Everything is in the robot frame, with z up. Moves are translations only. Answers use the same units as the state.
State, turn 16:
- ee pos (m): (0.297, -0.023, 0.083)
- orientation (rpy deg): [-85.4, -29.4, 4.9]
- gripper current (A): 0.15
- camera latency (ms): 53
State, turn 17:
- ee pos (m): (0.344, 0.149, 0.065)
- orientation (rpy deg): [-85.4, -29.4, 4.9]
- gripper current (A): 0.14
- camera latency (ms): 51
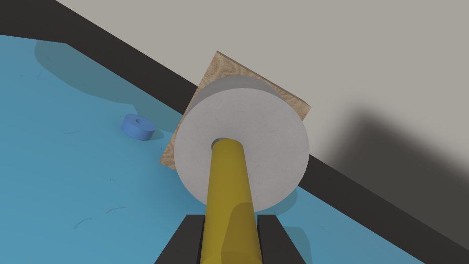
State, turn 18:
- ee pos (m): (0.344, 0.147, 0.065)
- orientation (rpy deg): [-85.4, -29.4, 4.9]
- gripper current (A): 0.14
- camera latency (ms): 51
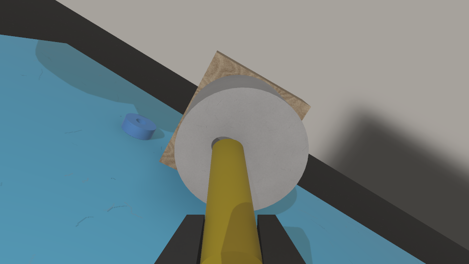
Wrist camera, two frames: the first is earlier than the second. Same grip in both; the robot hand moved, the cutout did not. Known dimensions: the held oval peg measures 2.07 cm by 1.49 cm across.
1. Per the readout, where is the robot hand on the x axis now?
0.344 m

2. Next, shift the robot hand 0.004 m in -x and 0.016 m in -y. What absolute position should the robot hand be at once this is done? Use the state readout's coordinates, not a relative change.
(0.340, 0.131, 0.065)
